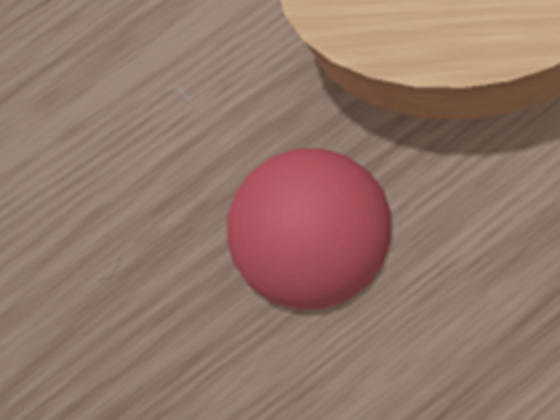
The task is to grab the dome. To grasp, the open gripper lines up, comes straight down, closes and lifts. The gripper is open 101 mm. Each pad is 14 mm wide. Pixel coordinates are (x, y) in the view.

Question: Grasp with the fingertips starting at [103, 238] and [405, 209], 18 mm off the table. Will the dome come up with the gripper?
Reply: No.
